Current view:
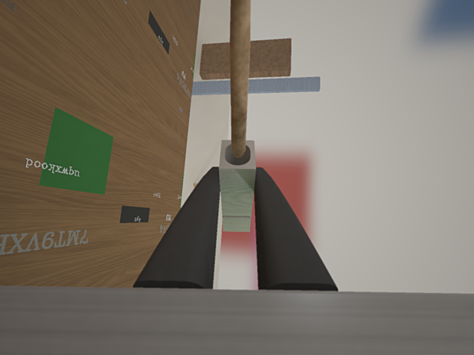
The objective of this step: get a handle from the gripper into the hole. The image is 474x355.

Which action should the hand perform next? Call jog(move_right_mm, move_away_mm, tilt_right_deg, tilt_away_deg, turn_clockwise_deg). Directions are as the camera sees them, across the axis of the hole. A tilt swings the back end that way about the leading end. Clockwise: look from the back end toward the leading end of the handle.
jog(-0.3, 0.1, 0, 0, 0)

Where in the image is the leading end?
(238, 153)

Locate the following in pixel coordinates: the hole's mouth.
(237, 153)

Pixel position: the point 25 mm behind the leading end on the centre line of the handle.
(239, 102)

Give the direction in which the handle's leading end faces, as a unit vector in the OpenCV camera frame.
[-0.01, 0.68, 0.73]

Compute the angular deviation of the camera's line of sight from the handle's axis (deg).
49

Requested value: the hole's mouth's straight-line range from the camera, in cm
10.3 cm

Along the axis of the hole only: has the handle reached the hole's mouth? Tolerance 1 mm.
Yes

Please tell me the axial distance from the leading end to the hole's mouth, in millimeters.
0

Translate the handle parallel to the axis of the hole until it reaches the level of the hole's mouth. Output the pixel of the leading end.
(238, 153)
